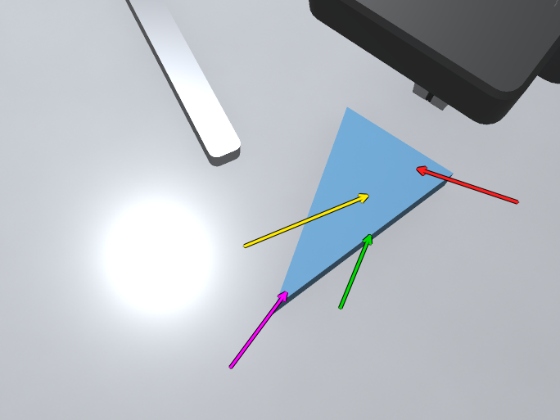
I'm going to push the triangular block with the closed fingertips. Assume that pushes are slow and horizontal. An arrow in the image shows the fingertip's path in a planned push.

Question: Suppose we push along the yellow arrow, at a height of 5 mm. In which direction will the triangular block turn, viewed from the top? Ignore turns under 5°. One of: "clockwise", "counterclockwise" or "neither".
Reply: counterclockwise
